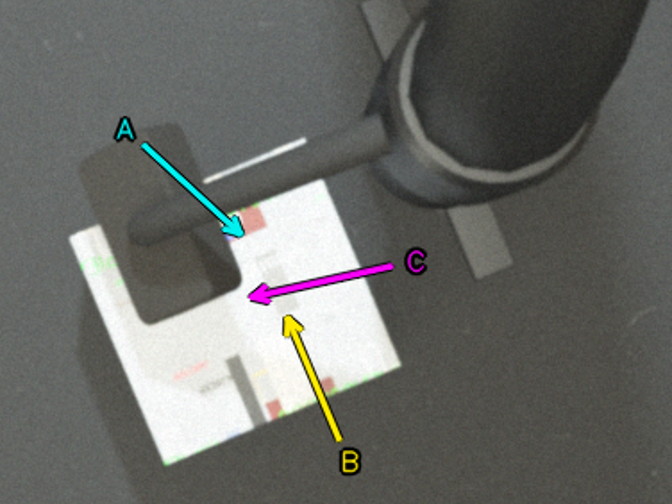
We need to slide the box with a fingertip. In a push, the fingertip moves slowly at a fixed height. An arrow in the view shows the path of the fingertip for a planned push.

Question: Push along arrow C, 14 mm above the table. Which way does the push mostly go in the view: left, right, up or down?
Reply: left

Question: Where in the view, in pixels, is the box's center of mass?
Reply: (235, 301)

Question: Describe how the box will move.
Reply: It slides along with almost no turn.
